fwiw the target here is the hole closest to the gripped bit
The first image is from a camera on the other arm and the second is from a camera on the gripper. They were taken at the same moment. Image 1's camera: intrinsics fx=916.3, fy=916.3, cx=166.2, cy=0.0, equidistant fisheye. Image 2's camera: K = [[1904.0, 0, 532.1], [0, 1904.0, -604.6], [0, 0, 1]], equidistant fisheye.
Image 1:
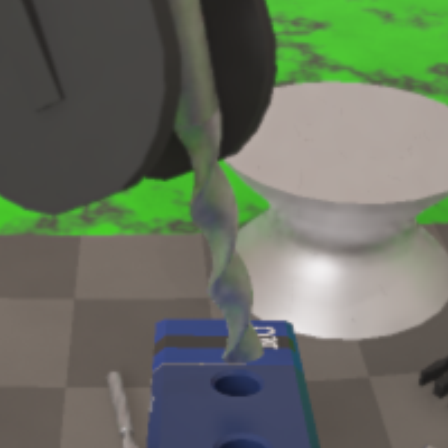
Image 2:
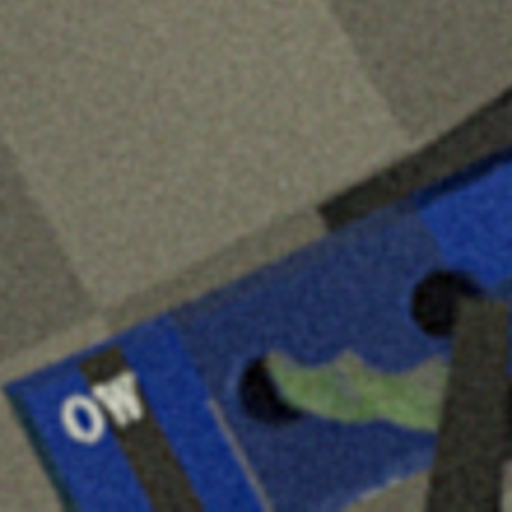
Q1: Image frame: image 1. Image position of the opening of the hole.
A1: [237, 382]

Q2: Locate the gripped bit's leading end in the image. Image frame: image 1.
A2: [243, 356]

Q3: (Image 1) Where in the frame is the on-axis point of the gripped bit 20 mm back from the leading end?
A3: [217, 230]

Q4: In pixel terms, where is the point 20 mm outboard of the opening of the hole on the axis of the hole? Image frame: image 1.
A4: [245, 221]

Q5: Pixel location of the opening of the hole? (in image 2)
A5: [273, 390]

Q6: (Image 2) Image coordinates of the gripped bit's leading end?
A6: [288, 379]

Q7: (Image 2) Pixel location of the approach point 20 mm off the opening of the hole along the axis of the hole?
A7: [262, 409]

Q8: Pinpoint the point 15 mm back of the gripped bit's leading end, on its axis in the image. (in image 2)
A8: [390, 389]

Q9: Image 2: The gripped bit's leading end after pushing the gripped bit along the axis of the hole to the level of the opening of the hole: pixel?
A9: [289, 376]

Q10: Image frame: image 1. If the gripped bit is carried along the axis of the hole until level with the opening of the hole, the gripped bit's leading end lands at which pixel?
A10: [241, 389]

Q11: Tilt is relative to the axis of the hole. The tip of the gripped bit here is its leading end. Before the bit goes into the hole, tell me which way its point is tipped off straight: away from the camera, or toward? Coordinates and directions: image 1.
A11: Away

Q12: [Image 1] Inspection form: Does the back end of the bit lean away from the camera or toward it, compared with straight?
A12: The back end leans 23° toward the camera.

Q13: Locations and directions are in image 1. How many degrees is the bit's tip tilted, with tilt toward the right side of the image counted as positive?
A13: 9°

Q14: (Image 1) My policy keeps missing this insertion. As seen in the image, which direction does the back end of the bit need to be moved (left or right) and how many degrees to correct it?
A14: Right, 9 degrees

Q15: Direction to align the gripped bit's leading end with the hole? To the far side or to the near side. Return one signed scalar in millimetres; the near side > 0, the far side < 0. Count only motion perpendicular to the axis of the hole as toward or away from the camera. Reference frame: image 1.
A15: -1

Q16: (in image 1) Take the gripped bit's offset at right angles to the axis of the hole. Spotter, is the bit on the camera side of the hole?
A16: Yes
